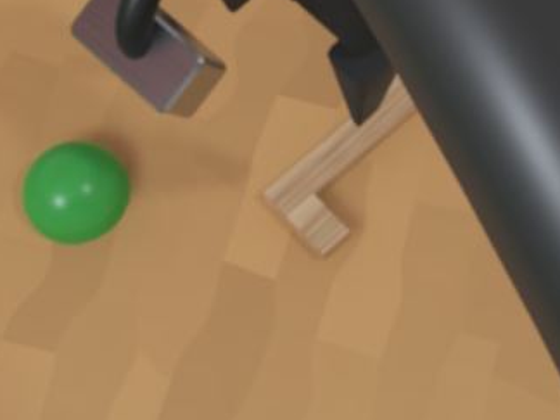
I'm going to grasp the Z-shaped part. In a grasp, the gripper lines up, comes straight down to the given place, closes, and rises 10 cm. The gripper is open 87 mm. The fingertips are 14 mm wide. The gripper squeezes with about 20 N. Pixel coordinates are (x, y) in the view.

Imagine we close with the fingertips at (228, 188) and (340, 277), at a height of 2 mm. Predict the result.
It slips out as the fingers close.
